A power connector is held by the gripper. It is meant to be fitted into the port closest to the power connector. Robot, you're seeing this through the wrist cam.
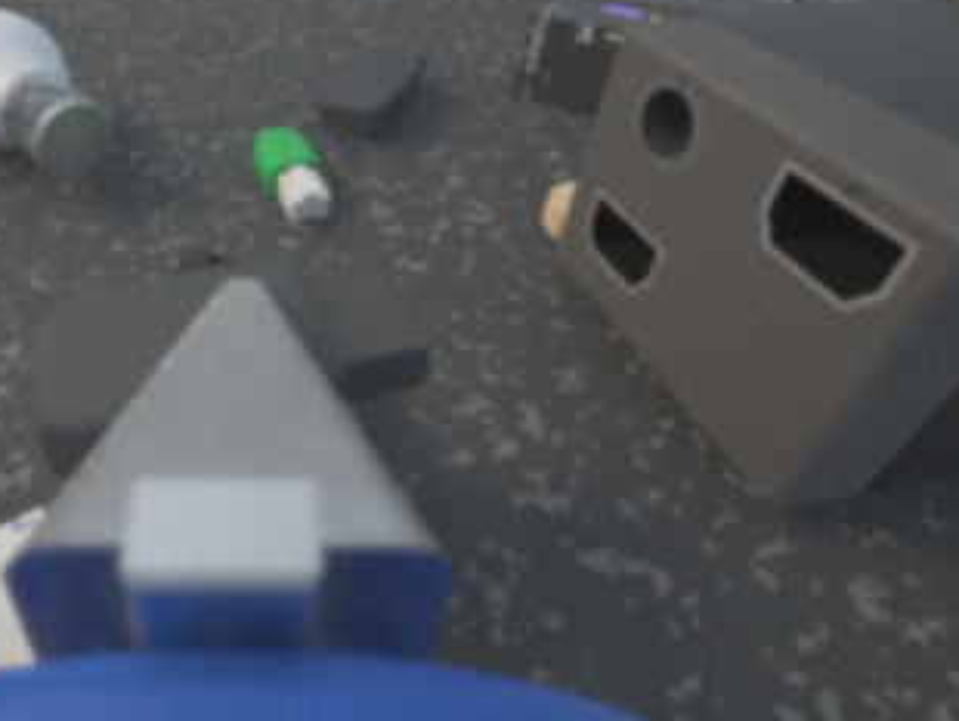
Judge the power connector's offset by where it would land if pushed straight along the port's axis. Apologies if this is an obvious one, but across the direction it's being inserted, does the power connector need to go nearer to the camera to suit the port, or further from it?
nearer
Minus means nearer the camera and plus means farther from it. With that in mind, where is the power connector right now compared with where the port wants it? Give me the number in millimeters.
+10.9 mm
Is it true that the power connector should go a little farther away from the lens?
No
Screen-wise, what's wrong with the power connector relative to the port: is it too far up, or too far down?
It's too far down on the screen.
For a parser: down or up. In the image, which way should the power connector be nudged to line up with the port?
up
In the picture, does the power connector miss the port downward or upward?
It misses downward in the picture.
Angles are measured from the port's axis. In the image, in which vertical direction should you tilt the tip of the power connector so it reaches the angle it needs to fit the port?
Down
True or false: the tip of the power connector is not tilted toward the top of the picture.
False
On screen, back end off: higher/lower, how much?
Lower, 3°
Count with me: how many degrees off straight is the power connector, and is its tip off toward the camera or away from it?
4 degrees, away from the camera.
